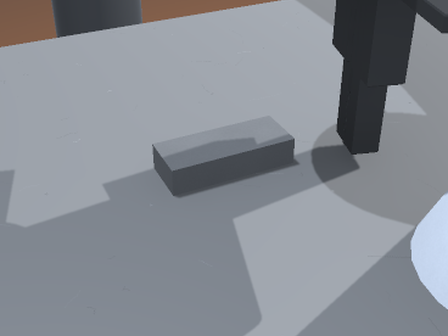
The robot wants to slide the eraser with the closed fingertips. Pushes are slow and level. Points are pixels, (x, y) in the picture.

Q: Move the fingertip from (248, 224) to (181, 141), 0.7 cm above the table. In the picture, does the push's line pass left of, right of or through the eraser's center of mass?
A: Left of it

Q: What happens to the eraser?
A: It slides, and turns clockwise by about 60° (seen from above).
